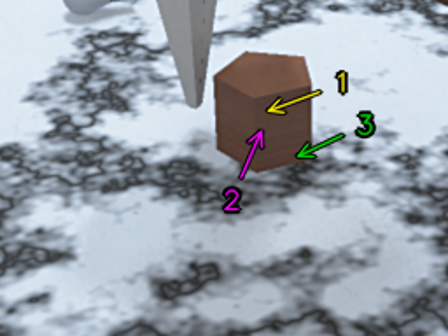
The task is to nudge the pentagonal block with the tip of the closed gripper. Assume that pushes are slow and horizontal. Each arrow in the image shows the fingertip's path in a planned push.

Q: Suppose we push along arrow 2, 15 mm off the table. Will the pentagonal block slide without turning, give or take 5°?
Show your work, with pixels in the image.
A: The push goes from (240, 177) to (260, 131).
In the image, it goes mostly up.
The center of mass is at (266, 110). Projected to the push's height, it's at (266, 117).
The push's line passes through the center of mass.
Pushing up, through the center of mass, slides it with almost no turn.
Answer: Yes
